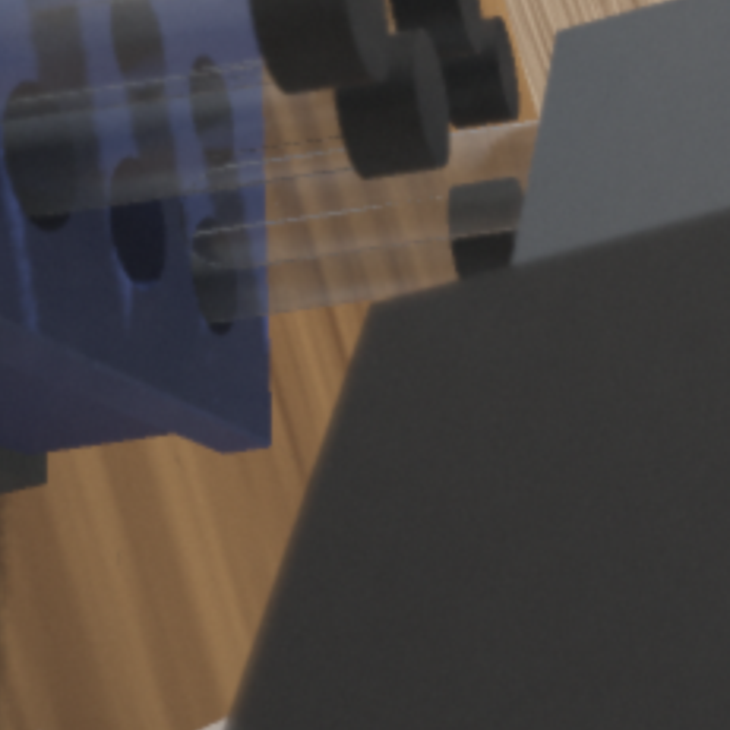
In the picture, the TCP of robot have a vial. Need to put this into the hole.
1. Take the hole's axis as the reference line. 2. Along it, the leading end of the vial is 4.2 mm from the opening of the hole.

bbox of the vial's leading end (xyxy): [174, 200, 193, 247]
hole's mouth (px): (138, 223)
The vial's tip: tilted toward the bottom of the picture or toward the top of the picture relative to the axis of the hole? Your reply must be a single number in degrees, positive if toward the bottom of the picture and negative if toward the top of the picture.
0
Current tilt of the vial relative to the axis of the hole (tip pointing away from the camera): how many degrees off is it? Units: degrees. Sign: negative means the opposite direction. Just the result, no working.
0
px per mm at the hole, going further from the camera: 4.8
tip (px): (184, 224)
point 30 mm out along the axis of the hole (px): (487, 172)
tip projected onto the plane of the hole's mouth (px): (135, 231)
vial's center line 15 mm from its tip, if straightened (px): (360, 198)
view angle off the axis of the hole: 68 degrees
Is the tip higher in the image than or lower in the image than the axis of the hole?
lower
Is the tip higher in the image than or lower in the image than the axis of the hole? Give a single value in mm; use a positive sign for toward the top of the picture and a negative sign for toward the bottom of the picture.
-0.6
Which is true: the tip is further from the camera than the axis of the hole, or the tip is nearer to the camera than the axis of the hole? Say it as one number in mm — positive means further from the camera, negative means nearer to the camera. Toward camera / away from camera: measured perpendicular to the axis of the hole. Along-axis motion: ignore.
-1.0
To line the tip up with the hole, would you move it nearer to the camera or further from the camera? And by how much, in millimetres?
1.0 mm further
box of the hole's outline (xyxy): [108, 157, 166, 289]
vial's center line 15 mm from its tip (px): (360, 198)
